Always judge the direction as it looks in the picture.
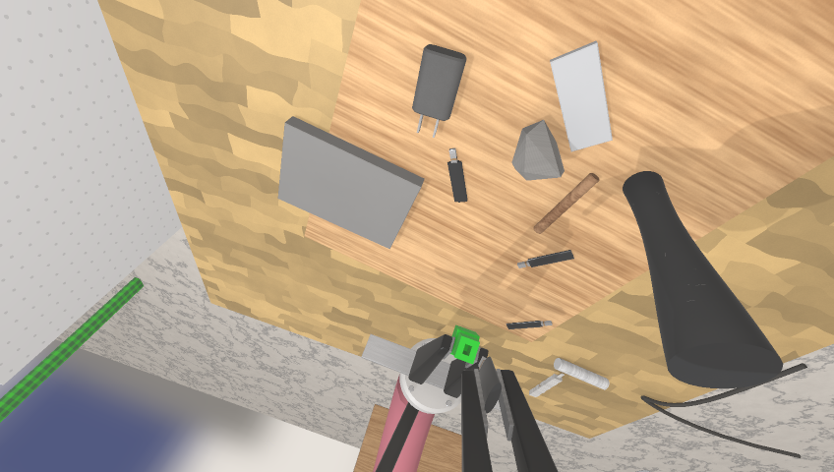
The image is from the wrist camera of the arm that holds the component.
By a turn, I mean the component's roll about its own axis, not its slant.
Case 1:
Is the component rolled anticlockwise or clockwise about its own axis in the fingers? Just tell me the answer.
clockwise

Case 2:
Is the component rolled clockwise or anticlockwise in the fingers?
clockwise
